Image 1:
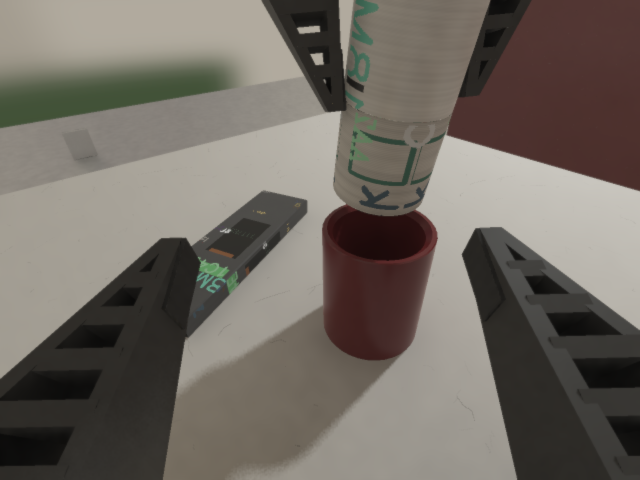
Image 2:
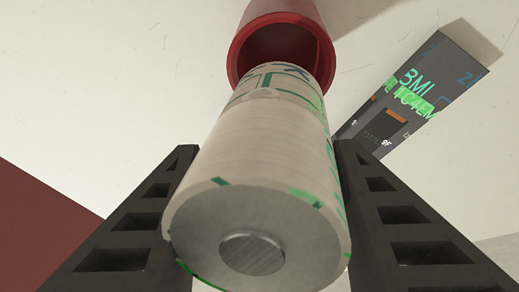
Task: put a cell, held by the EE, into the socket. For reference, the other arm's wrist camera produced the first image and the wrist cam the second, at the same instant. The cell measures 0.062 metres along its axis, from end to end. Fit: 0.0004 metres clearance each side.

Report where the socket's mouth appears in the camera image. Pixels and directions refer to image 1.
(378, 227)
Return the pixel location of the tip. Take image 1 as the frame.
(377, 188)
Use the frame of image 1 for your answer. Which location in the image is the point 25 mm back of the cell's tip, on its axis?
(392, 122)
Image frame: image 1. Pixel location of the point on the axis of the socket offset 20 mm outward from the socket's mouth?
(384, 177)
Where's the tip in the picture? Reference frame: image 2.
(277, 106)
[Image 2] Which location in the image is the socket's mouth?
(280, 71)
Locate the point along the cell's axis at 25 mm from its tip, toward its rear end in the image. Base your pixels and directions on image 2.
(271, 142)
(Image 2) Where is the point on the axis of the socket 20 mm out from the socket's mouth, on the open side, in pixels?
(280, 97)
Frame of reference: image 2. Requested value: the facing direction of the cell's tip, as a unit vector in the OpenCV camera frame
[0.13, -0.53, 0.83]
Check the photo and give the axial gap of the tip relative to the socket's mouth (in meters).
0.0114
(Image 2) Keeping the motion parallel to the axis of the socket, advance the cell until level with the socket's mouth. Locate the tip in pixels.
(277, 91)
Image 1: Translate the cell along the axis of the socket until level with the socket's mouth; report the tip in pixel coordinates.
(375, 215)
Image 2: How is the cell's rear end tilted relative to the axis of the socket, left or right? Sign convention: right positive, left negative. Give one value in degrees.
-4
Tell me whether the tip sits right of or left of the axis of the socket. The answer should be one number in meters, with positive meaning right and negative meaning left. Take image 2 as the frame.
-0.0010
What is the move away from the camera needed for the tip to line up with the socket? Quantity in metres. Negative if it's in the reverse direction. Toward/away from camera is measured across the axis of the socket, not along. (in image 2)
-0.0086
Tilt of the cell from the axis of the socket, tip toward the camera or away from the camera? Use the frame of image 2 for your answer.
away
